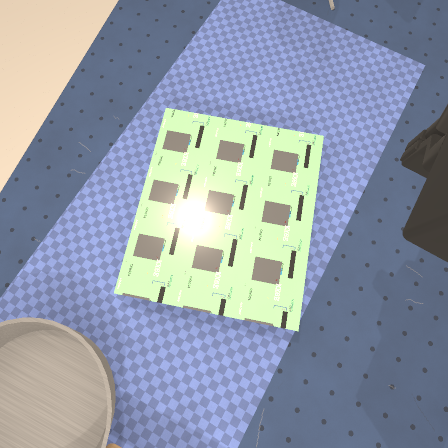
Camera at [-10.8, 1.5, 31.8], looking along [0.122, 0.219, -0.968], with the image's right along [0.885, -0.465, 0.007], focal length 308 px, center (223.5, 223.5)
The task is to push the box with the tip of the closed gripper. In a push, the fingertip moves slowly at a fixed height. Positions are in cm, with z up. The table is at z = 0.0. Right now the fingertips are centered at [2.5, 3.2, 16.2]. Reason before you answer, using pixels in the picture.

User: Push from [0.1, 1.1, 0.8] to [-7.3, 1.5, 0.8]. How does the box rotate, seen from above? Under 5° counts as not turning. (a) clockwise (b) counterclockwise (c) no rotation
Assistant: Center of mass: [225, 213]
Path: [318, 255] to [253, 286]
Looking along the push, its line passes 7.7 cm left of the center of mass.
Pushing on the left turns it clockwise.
Answer: a
